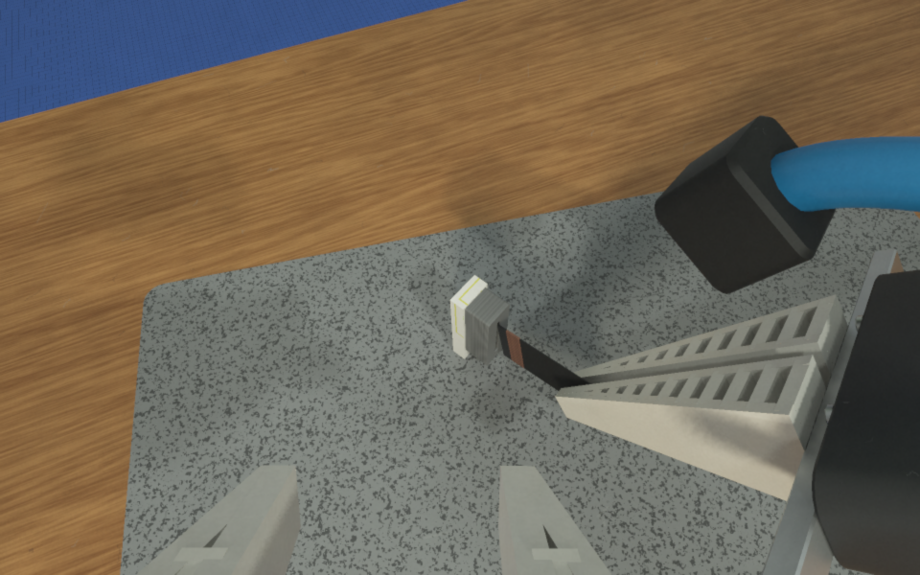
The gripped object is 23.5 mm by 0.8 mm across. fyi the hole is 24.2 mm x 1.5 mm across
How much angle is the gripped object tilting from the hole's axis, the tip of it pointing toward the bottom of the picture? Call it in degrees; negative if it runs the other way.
3
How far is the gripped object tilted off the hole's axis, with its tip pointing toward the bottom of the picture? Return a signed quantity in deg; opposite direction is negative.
3
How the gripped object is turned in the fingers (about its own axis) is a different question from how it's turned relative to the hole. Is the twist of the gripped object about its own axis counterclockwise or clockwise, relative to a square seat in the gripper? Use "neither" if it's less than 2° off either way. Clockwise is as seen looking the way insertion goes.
Counterclockwise
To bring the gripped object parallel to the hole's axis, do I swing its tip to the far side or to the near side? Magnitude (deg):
8° to the near side
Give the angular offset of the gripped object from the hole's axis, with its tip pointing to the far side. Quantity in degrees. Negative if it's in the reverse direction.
8
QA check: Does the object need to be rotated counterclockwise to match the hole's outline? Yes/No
No
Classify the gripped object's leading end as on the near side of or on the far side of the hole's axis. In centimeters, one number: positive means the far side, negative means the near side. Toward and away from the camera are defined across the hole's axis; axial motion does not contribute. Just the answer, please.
0.01
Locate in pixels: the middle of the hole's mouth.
[497, 336]
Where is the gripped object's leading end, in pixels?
[501, 340]
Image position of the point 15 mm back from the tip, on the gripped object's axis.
[533, 361]
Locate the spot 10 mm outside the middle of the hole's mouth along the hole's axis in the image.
[518, 352]
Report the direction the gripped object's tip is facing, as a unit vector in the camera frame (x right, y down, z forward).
[-0.75, -0.47, 0.47]
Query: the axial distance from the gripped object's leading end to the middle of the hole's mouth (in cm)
0.19
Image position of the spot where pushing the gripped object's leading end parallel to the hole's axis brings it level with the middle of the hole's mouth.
[497, 337]
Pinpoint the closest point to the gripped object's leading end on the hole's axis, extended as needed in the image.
[501, 339]
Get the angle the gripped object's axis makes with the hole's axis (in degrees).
8
